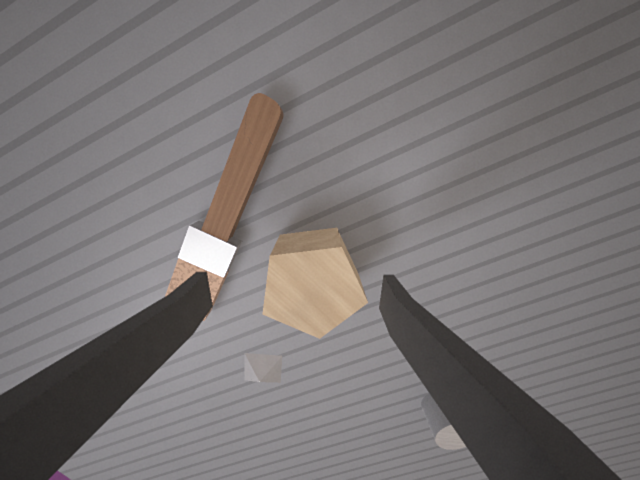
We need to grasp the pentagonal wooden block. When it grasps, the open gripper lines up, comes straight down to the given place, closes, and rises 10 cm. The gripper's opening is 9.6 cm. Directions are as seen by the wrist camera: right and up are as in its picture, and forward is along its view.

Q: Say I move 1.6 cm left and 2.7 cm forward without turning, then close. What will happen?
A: A finger hits the pentagonal wooden block on the way in.

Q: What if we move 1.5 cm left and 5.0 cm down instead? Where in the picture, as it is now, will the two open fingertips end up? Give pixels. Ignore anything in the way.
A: [184, 378] and [355, 380]

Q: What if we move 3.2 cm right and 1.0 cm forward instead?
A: [271, 286] and [429, 288]

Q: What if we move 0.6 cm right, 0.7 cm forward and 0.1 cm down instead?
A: [226, 289] and [388, 291]

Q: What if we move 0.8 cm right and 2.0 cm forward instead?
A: [236, 283] and [385, 285]

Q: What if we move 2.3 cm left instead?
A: [168, 289] and [339, 292]

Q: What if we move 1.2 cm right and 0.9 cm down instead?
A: [231, 306] and [402, 308]
